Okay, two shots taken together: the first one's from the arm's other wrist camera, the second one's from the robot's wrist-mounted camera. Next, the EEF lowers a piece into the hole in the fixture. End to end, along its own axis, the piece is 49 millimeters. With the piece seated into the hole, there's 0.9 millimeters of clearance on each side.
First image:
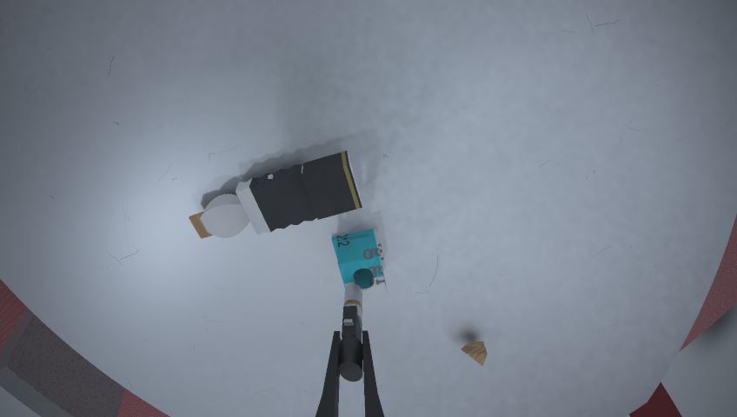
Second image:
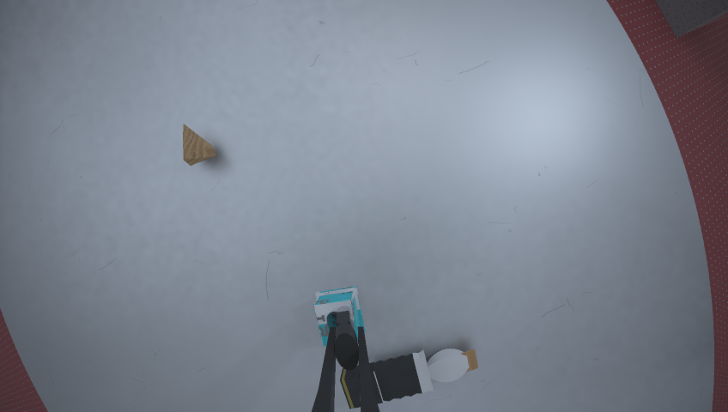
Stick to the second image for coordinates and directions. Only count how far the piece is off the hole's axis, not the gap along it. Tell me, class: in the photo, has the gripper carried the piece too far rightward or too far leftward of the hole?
It has carried it too far rightward.
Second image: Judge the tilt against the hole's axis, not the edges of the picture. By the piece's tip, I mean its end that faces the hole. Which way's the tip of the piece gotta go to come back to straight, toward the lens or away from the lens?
Toward
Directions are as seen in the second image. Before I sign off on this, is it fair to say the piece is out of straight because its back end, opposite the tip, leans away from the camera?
No
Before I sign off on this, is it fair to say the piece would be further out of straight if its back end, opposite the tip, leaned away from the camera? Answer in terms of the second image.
No
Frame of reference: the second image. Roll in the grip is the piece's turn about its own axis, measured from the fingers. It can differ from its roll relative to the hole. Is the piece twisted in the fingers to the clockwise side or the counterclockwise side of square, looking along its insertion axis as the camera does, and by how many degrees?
the counterclockwise side, 7 degrees
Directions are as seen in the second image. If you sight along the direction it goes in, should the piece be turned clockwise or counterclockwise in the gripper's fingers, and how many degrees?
Clockwise, 7 degrees
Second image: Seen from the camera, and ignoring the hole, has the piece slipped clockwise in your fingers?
No
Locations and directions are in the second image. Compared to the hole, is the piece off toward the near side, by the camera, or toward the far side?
Toward the near side, 7 mm.
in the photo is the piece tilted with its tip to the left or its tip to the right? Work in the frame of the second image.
left
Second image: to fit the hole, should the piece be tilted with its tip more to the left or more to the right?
right
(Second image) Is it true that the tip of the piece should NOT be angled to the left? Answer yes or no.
yes
